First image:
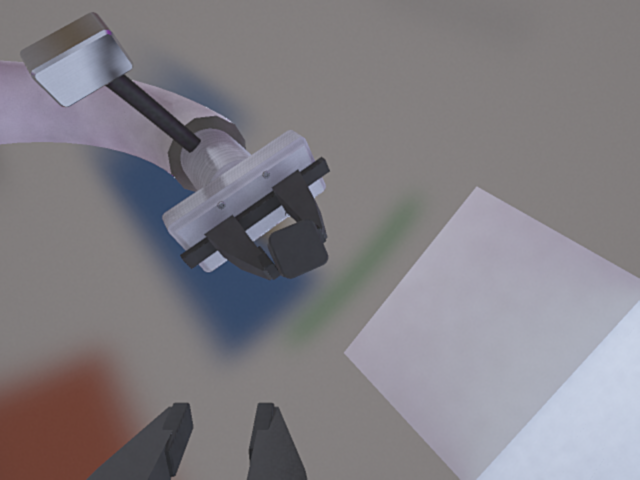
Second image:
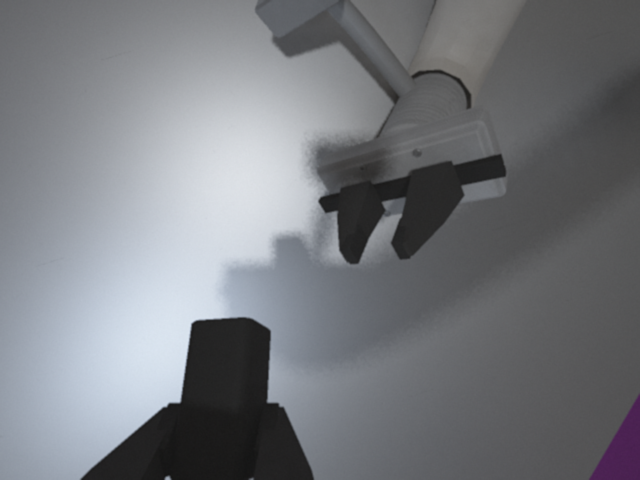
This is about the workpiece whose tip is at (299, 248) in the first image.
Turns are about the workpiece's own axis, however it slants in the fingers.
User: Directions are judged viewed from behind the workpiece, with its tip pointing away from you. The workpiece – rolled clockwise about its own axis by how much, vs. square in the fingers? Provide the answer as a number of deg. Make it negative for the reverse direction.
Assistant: -13
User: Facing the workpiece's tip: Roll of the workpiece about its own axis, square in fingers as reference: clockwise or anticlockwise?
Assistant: Clockwise
